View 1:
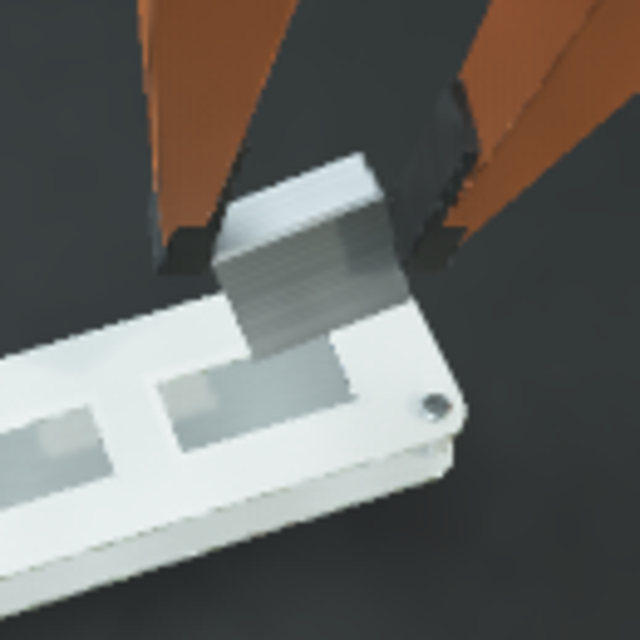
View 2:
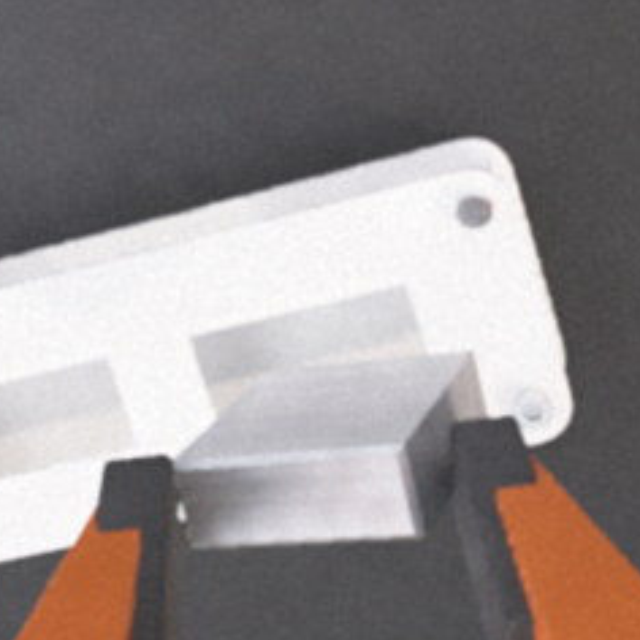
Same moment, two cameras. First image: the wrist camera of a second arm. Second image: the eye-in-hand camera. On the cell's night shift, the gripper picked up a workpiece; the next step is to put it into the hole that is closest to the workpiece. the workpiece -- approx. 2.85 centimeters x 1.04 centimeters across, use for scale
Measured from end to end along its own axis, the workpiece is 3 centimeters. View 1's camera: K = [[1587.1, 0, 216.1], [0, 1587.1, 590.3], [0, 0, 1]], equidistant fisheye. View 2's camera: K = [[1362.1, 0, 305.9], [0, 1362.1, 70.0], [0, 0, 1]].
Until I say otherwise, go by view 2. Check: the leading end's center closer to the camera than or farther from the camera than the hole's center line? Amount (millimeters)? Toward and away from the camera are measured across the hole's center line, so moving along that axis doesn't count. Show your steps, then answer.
View 2: leading end at [379, 396], hole at [309, 360]
View 1: leading end at [324, 311], hole at [256, 389]
Let g be the gap along the axis, d the offset away from view 2's camera, and s the offset to the right in view 2
s ≈ 10.3 mm
In view 2 it looks 1.8 mm out along the axis: 0.43 g + 0.9 d - 0.05 s = 1.8
In view 1 it looks 13.9 mm out along the axis: 0.51 g - 0.86 d - 0.08 s = 13.9
Solving: g = 18.4 mm, d = -6.2 mm
=> 6.2 mm closer
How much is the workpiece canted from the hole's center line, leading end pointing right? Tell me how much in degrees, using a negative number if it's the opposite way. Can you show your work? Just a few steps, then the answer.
Leading end at [379, 396]
30 mm back along its center line: [291, 500]
If it were straight, that would be at [359, 519]
The difference has a component of 71.1 px left
At about 9.27 px/mm, that's 71.1 / 9.27 = 7.7 mm
Its rear end leans asin(7.7 / 30) = 15° that way, so its leading end points right
=> 15
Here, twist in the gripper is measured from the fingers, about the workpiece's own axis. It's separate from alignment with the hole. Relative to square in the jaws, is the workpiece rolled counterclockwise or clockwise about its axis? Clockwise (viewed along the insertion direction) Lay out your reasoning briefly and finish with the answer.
Across its leading end, its midline runs from [371, 364] to [386, 428]
Square in the fingers, that would run from [376, 363] to [382, 428]
So it's rolled about 8° counterclockwise
=> counterclockwise
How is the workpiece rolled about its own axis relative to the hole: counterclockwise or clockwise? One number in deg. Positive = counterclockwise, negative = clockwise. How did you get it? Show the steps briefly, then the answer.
Across its leading end, its midline runs from [371, 364] to [386, 428]
Matched to the hole, that would run from [370, 364] to [388, 428]
So it's rolled about 3° clockwise
=> -3
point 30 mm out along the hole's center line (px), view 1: [261, 296]
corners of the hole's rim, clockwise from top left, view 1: [154, 381], [327, 329], [358, 397], [182, 452]
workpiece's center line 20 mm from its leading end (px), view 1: [300, 243]
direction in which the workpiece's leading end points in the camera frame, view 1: [0.25, 0.41, 0.88]
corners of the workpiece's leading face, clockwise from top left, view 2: [278, 373], [470, 354], [485, 420], [293, 435]
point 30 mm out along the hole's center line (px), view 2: [280, 462]
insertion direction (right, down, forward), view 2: [0.12, -0.21, 0.97]
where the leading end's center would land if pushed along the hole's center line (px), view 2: [388, 338]
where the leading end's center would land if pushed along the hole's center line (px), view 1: [317, 368]
